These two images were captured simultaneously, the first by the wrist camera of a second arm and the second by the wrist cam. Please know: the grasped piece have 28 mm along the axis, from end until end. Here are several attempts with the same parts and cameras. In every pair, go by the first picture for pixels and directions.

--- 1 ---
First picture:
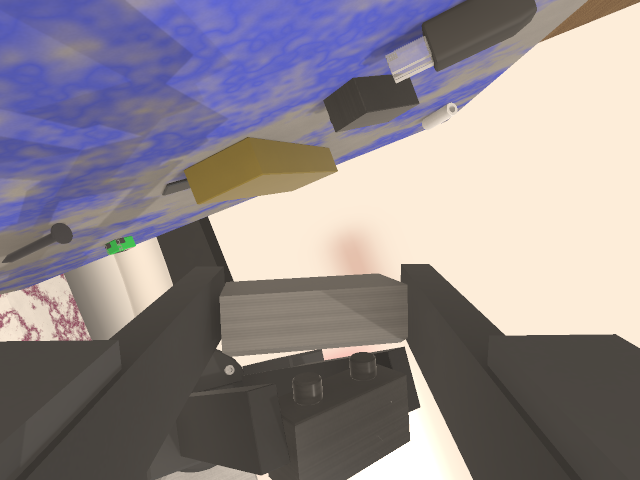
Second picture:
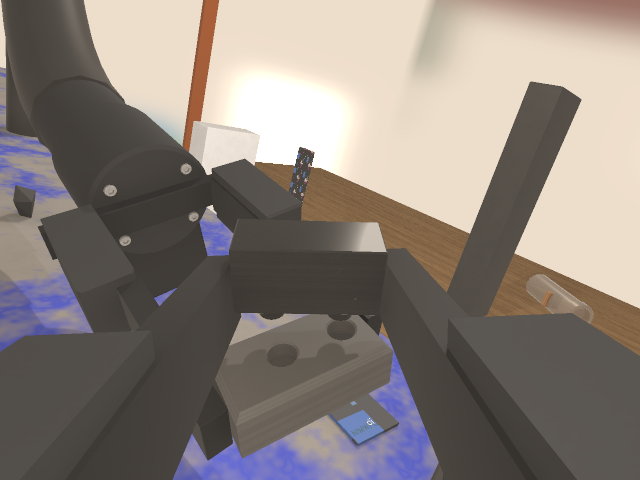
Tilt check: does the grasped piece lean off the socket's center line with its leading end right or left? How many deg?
Left, 2°

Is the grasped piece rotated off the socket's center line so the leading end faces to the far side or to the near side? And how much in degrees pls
Near side, 2°

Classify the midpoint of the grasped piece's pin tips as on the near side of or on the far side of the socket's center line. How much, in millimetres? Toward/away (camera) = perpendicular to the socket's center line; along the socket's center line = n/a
Near side, 5 mm

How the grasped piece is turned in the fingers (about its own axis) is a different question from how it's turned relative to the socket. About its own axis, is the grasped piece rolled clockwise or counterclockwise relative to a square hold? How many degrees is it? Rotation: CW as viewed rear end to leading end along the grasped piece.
0°

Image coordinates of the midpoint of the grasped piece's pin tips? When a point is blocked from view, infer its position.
(335, 366)

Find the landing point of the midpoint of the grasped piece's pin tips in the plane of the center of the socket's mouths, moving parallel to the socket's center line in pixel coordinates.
(335, 341)

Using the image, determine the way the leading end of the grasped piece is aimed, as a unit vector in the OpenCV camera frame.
[-0.08, -0.99, -0.09]

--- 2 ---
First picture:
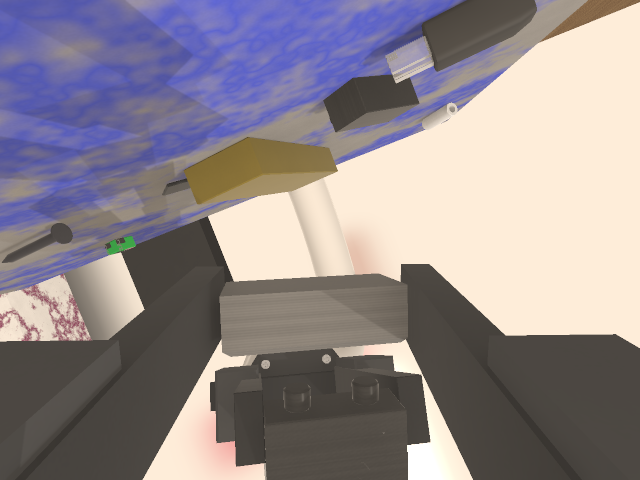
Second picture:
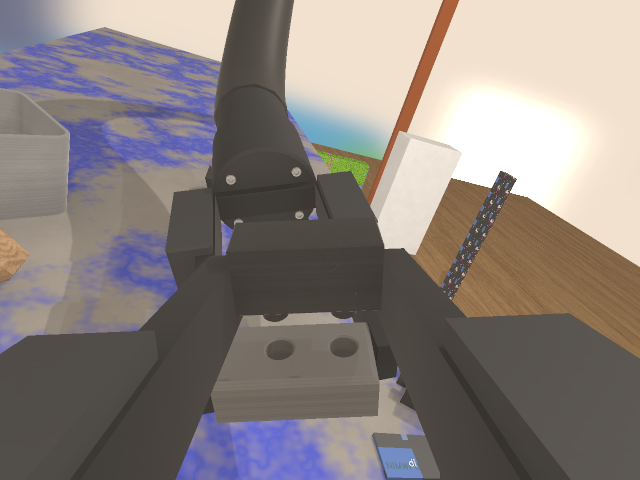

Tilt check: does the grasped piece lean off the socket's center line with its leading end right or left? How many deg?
0°

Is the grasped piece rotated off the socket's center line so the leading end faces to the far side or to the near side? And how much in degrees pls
0°

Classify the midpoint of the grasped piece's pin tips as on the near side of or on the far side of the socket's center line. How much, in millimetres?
0 mm

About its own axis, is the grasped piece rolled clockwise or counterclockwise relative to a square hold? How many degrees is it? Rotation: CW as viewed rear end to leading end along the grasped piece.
0°

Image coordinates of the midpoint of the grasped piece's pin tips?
(331, 383)

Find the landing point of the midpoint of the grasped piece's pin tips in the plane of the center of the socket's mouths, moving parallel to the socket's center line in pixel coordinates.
(329, 337)

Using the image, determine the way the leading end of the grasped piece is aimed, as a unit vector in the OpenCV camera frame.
[-0.04, -1.00, -0.05]

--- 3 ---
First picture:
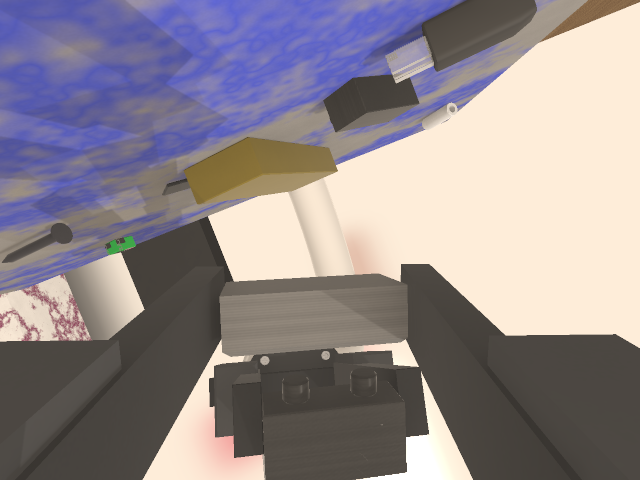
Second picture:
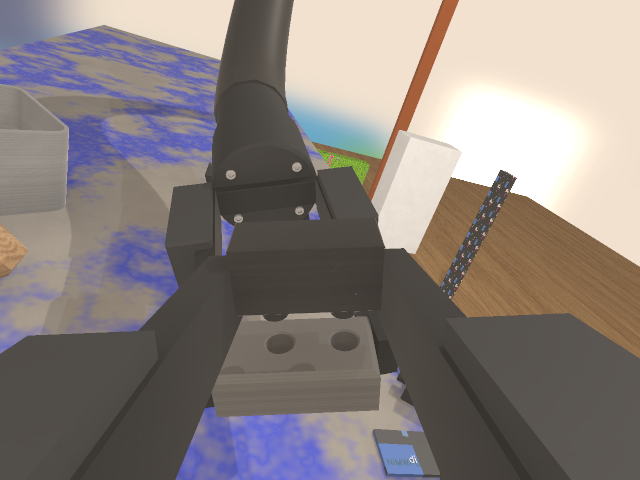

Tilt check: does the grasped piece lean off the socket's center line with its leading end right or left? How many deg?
0°

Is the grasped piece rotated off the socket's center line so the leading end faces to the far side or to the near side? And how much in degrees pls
0°

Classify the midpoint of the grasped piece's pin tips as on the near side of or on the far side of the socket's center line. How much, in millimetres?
0 mm

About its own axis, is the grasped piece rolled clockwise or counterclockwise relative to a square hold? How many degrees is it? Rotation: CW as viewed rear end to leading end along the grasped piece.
0°

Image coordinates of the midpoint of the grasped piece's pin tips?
(329, 375)

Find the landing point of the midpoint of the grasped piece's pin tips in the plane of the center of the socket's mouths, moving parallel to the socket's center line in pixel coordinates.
(328, 337)

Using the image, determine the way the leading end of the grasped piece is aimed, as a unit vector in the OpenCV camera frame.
[-0.04, -1.00, -0.05]

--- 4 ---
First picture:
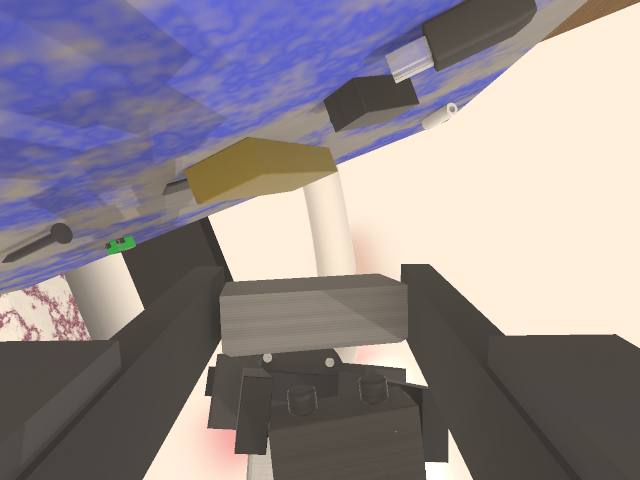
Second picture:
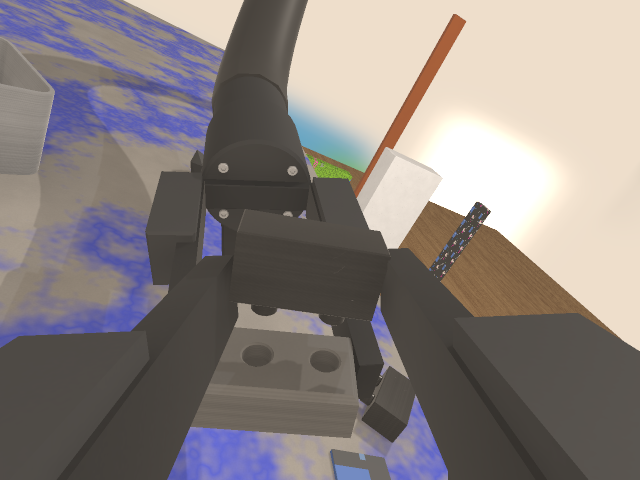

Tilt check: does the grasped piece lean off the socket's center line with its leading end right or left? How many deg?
Left, 4°

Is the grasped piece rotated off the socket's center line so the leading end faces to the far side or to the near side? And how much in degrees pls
Far side, 3°

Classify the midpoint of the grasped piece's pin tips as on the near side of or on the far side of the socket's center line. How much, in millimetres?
Near side, 6 mm

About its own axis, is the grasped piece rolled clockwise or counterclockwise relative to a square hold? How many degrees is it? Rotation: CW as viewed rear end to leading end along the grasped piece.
Counterclockwise, 1°

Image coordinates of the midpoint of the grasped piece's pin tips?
(337, 383)

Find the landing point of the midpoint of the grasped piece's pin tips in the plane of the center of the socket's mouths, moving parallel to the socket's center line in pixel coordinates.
(335, 343)

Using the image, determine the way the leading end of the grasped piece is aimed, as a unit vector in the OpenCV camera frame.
[-0.11, -0.99, 0.01]

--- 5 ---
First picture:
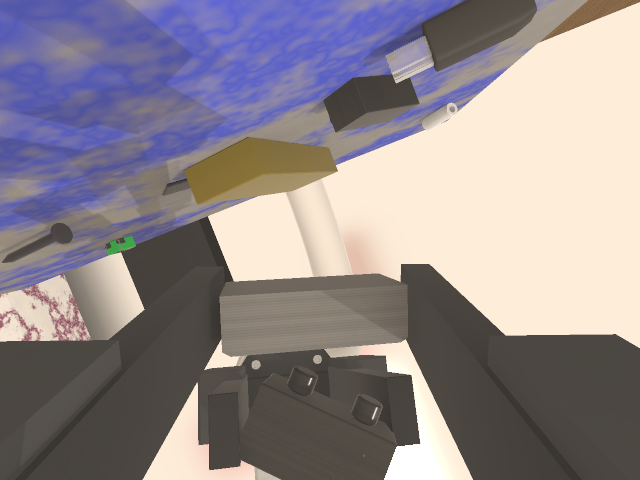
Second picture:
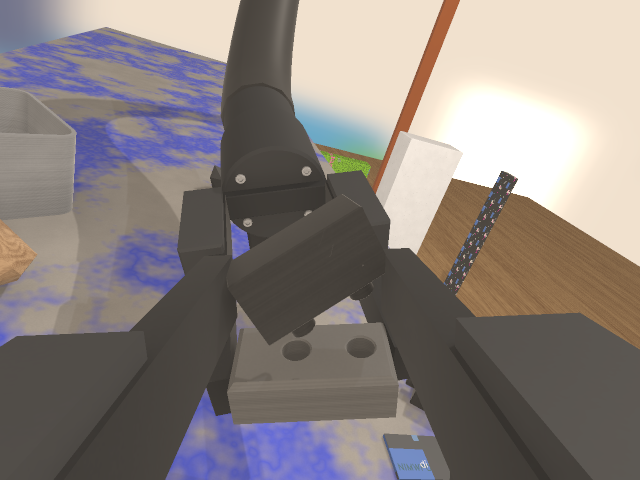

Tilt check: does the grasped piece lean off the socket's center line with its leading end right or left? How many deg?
Right, 24°

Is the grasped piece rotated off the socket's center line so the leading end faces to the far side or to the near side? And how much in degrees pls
Far side, 8°

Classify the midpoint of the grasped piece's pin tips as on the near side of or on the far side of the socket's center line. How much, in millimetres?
0 mm

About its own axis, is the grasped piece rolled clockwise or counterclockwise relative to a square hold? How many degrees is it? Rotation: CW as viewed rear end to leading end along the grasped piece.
Counterclockwise, 16°

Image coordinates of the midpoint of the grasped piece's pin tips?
(338, 384)

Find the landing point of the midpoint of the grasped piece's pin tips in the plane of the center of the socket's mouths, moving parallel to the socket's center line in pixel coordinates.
(336, 337)

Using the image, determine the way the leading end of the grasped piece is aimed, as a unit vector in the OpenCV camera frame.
[0.38, -0.92, 0.07]
